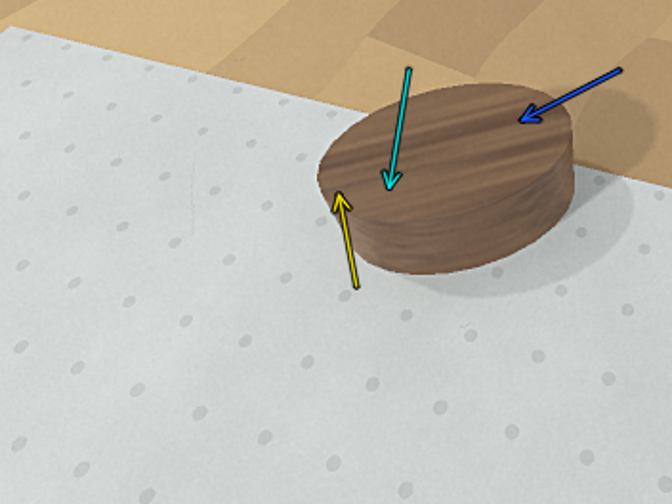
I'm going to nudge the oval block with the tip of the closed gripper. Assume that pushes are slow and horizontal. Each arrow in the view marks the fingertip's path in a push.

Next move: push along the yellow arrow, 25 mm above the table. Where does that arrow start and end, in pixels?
From (356, 286) to (338, 194)

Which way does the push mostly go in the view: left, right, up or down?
up

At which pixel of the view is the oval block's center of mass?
(456, 177)

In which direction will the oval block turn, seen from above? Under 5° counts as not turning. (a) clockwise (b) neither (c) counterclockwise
a
